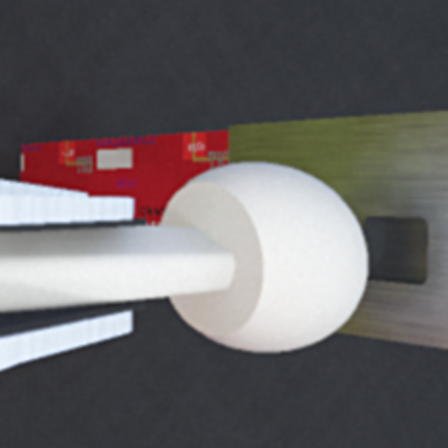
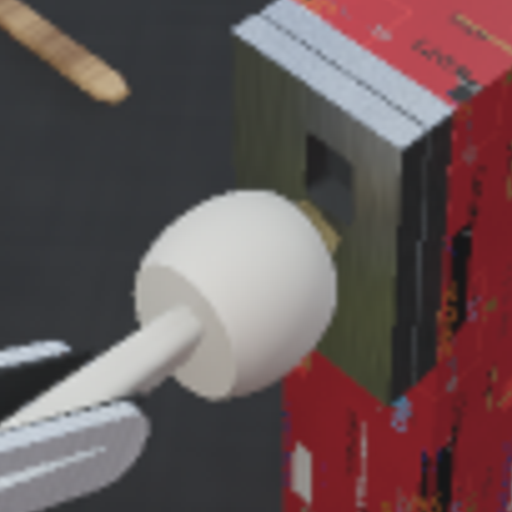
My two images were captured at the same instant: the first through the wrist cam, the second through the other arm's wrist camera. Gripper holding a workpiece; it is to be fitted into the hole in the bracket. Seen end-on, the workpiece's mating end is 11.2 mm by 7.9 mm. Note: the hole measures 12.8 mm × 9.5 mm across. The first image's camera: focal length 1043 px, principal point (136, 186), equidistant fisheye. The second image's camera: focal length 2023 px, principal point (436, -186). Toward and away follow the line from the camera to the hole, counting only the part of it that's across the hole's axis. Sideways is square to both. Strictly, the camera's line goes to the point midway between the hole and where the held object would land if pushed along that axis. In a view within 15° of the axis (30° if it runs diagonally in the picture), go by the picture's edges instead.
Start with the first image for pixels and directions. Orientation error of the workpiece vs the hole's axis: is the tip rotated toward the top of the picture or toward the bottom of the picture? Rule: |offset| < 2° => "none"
none

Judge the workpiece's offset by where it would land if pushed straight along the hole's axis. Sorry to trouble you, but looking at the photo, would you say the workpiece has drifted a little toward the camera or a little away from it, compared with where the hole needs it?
away

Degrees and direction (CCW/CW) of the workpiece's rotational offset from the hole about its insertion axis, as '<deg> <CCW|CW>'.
22 CW

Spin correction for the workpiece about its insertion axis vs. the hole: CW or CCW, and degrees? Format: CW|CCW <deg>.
CCW 22

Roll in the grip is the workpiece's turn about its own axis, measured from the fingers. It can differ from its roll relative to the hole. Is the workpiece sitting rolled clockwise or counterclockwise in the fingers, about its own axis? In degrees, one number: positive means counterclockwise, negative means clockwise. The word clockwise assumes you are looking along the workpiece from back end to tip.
-22

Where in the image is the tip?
(336, 253)

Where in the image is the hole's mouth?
(394, 249)

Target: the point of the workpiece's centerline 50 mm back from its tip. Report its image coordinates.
(35, 263)

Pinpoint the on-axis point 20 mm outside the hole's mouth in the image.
(291, 254)

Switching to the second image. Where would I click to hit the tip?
(313, 236)

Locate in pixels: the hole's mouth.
(328, 179)

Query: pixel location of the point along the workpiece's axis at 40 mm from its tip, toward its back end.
(90, 400)

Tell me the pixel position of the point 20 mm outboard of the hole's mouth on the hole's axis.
(223, 257)

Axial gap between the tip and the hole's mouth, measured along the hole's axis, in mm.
3.7 mm

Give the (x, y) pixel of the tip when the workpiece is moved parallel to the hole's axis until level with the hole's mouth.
(332, 221)

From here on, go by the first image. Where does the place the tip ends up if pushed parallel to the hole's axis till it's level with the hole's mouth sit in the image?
(354, 252)

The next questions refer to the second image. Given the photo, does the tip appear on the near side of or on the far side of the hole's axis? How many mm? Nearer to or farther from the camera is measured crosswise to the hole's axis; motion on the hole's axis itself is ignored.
far side, 6.4 mm
